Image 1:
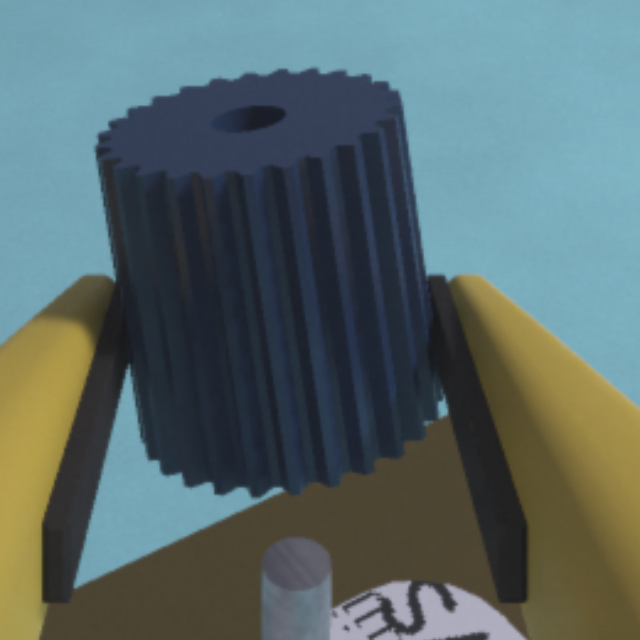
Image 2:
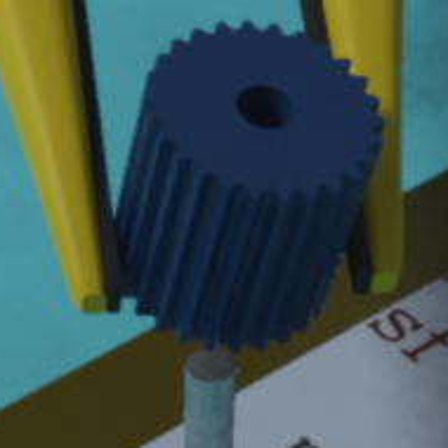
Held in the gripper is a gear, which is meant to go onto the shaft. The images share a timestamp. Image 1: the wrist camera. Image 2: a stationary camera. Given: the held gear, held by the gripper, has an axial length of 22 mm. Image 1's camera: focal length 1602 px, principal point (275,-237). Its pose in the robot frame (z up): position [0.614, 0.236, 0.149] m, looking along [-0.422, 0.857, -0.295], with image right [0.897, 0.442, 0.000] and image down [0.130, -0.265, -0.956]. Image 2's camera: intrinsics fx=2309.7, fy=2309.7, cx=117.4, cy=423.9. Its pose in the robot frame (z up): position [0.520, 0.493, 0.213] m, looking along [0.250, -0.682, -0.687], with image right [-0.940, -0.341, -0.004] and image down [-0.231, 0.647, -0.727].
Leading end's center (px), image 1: (291,410)
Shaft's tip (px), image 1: (296,563)
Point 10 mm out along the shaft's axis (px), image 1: (297,453)
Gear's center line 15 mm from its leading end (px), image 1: (262,214)
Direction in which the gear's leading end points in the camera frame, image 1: [0.14, 0.98, 0.11]
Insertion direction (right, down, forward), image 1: [0.00, 0.96, 0.29]
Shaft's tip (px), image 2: (211,365)
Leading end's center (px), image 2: (218,264)
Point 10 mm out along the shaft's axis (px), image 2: (213,290)
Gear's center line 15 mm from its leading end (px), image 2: (249,161)
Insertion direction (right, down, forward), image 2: [0.00, 0.73, 0.69]
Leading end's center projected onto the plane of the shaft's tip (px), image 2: (215,367)
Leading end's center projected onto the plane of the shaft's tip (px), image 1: (291,559)
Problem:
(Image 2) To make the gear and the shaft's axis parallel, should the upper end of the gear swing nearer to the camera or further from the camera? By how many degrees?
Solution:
10° further
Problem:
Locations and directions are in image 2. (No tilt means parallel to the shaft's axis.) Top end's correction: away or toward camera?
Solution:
away
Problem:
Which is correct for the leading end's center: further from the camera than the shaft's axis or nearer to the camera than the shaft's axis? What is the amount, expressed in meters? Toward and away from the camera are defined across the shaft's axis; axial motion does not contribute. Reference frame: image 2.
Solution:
0.0003 m nearer
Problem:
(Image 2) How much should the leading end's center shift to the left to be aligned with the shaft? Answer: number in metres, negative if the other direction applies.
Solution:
0.0005
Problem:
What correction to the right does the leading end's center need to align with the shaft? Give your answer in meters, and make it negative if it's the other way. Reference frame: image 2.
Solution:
-0.0005
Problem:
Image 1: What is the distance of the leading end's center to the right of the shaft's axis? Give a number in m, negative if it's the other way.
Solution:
-0.0004
